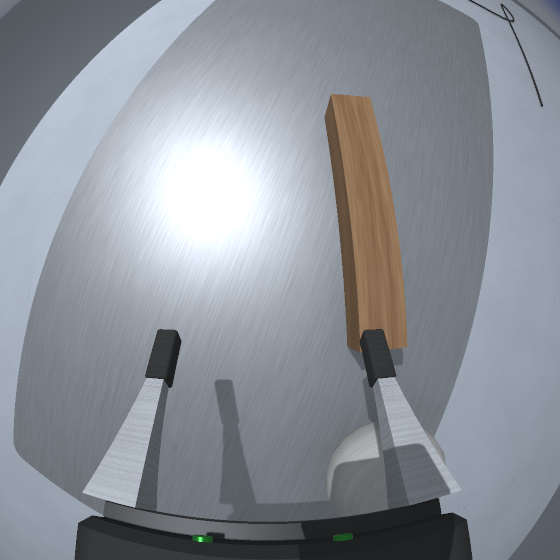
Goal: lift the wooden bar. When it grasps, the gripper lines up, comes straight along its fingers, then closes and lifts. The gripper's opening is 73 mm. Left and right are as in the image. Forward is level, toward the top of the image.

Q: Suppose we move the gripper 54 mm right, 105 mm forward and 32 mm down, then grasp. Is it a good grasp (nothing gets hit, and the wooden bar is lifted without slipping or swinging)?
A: Yes.

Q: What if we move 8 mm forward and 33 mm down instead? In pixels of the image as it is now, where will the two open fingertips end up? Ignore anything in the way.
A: (199, 314) and (341, 314)

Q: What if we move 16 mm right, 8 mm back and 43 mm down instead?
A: (232, 345) and (364, 343)

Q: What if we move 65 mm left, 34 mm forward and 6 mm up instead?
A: (55, 253) and (198, 248)

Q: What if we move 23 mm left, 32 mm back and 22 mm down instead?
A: (151, 393) and (299, 399)

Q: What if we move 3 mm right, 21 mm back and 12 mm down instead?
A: (196, 380) and (358, 379)
